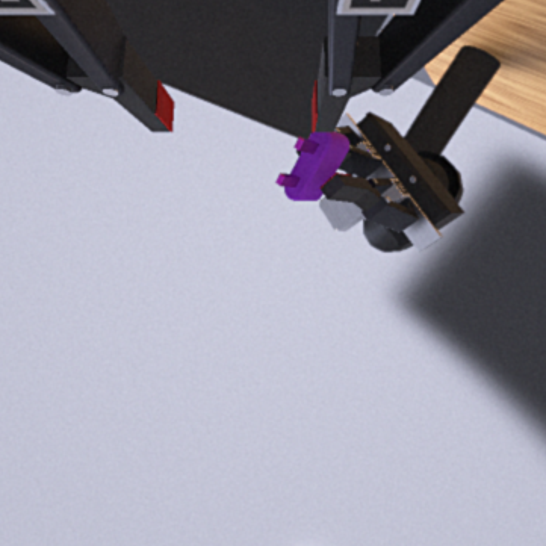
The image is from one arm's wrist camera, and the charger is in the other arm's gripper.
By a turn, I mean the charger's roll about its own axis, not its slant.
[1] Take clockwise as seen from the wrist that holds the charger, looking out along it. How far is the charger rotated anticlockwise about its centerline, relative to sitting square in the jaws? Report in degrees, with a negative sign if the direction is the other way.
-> -19

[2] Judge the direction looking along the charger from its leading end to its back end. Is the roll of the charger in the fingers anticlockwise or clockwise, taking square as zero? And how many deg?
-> 19° anticlockwise
